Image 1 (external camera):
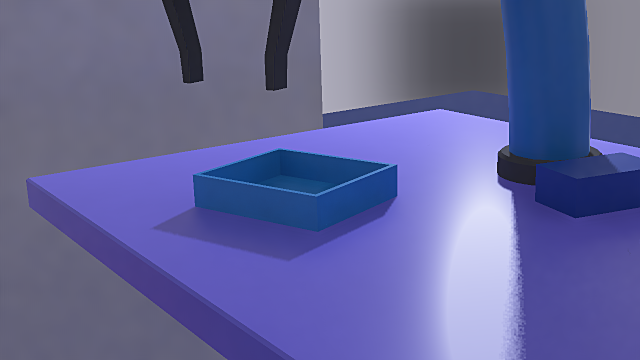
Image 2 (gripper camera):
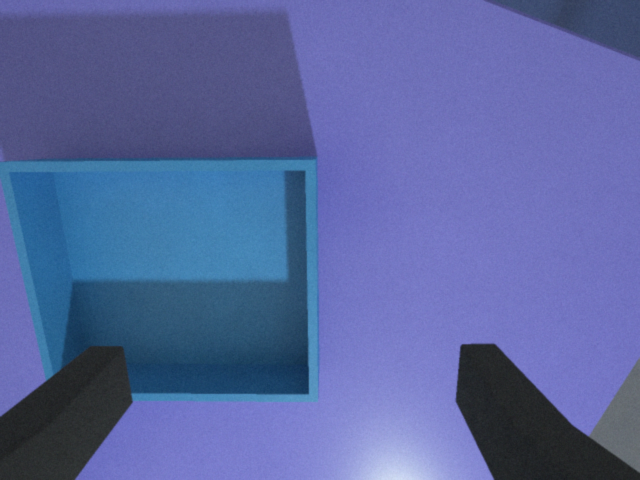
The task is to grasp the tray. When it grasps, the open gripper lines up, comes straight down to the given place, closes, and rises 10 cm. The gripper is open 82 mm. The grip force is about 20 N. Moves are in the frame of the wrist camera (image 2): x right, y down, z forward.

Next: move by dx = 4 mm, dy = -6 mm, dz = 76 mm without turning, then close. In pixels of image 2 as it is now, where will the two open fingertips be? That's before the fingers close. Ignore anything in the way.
(222, 302) and (404, 300)

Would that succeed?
Yes.

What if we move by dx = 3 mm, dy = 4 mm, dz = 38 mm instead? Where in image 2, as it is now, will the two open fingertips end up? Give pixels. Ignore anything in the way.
(192, 348) and (427, 347)

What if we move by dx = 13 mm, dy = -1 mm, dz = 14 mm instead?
(197, 353) and (483, 351)

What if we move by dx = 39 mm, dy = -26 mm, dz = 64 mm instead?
(298, 259) and (494, 257)

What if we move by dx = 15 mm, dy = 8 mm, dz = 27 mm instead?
(216, 369) and (472, 368)

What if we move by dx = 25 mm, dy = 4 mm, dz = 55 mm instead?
(261, 336) and (469, 334)

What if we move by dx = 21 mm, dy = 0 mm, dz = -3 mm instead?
(207, 379) and (548, 378)
